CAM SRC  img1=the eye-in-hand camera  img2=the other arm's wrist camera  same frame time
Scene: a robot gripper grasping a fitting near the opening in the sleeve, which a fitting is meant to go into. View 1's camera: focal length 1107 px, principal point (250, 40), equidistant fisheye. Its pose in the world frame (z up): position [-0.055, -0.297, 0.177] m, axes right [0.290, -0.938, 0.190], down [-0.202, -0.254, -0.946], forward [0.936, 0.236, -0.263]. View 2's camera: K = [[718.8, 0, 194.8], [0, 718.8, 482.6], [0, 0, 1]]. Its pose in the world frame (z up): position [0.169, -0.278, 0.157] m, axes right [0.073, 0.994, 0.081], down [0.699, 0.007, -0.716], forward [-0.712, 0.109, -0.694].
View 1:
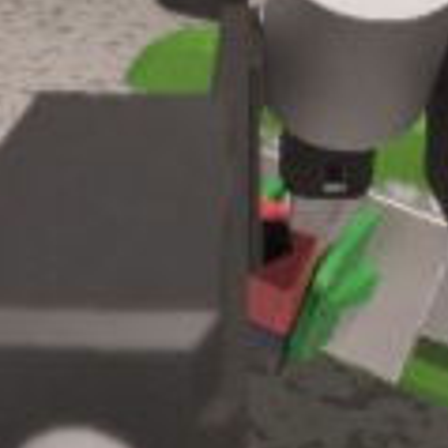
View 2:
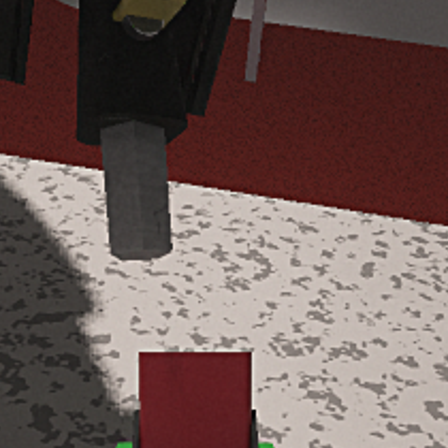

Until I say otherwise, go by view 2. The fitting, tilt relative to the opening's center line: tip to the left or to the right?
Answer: right
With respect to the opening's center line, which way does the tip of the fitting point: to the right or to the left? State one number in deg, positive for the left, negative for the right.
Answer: -4
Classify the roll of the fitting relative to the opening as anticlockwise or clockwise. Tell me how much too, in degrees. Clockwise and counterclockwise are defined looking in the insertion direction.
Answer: anticlockwise, 26°
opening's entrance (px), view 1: (267, 240)
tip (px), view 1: (313, 214)
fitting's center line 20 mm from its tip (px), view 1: (330, 137)
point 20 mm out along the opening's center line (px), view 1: (269, 168)
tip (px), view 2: (141, 255)
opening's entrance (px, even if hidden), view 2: (195, 354)
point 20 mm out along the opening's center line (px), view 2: (195, 189)
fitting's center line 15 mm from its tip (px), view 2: (131, 128)
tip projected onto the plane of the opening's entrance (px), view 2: (141, 354)
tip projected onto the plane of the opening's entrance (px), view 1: (309, 254)
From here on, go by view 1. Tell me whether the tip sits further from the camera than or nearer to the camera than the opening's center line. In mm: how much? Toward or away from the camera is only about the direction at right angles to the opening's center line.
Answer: nearer, 2.0 mm
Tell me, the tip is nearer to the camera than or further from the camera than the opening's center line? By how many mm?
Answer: nearer, 2.0 mm
